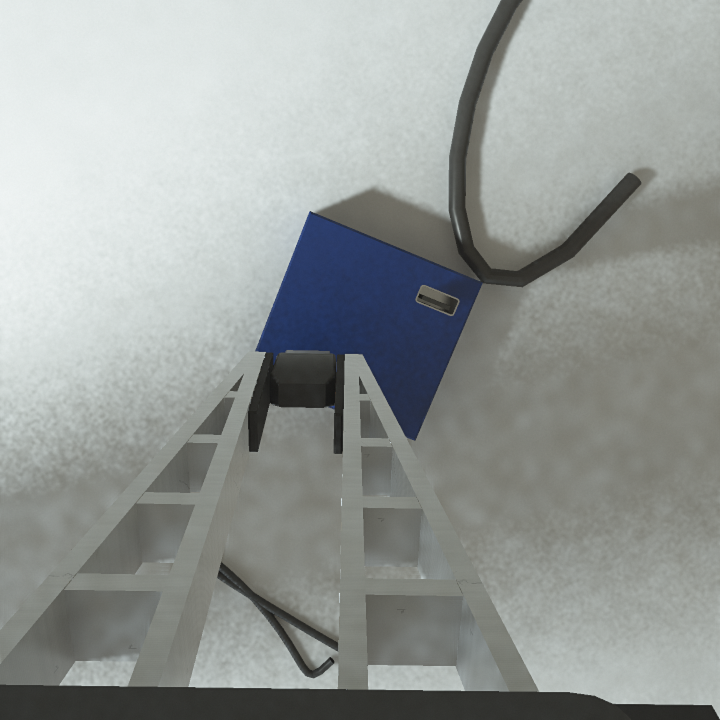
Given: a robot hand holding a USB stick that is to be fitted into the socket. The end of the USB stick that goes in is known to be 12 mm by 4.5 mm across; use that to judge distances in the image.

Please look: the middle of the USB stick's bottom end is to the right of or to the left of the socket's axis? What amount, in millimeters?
40.7 mm left

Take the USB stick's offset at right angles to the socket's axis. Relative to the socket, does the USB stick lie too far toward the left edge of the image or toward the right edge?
It lies too far toward the left edge.

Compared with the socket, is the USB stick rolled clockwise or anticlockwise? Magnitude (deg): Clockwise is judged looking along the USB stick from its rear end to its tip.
21° anticlockwise

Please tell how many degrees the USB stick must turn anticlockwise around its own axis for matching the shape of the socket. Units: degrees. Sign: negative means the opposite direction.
-21

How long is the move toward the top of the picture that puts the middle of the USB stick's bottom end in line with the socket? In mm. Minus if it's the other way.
13.3

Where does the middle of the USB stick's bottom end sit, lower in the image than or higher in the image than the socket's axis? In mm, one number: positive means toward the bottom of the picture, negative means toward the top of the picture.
13.3

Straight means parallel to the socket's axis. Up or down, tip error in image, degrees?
Up 3°

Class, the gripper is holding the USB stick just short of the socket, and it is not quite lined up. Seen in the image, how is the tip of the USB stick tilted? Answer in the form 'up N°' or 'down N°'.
up 3°
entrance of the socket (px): x=437, y=300
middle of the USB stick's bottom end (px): x=307, y=358
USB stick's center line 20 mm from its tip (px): x=305, y=374
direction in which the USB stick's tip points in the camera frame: [-0.04, -0.20, 0.98]
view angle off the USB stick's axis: 12°
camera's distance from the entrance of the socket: 23.4 cm
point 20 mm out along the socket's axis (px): x=447, y=305
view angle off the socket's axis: 9°

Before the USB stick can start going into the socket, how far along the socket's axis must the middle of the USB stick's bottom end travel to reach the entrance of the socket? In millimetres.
Hard to tell from nearly end-on: about 17 to 41 mm. A look from the side would help.
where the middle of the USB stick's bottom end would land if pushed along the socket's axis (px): x=310, y=342
